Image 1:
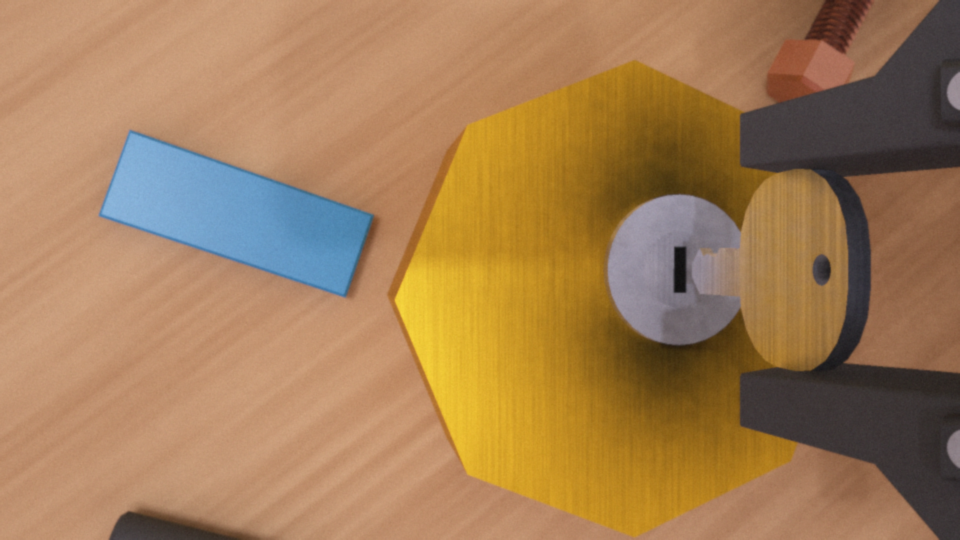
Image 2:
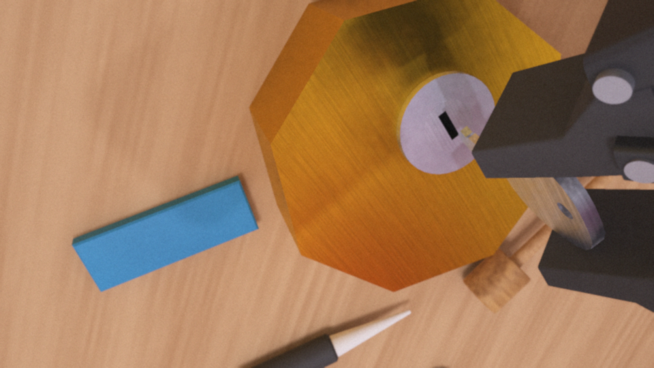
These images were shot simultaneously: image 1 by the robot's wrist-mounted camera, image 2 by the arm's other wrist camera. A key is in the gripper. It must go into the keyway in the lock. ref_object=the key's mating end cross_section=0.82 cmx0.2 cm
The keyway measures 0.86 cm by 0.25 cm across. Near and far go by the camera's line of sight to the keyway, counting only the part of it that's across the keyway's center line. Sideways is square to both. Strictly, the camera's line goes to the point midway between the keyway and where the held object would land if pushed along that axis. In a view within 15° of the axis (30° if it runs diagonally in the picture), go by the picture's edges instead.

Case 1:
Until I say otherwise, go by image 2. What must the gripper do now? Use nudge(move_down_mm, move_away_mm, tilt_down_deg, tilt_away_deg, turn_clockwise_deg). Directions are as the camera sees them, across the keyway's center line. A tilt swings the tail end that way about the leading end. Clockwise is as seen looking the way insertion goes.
nudge(0.0, 0.0, 0, 0, 0)
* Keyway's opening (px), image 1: (679, 269)
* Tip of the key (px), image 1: (697, 270)
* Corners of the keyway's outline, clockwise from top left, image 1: (673, 246), (686, 246), (686, 292), (673, 293)
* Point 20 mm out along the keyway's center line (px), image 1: (730, 269)
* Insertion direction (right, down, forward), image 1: [-0.16, 0.00, 0.99]
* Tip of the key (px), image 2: (463, 135)
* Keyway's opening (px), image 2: (448, 125)
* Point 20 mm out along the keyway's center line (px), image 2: (490, 153)
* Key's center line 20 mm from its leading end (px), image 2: (510, 165)
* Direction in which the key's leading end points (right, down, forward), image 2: [-0.29, -0.41, 0.86]
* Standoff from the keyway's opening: 8 mm
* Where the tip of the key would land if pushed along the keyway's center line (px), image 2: (448, 125)
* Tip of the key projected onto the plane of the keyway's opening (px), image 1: (680, 269)
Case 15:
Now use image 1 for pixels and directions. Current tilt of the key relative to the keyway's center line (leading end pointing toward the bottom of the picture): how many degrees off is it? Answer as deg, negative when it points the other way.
0
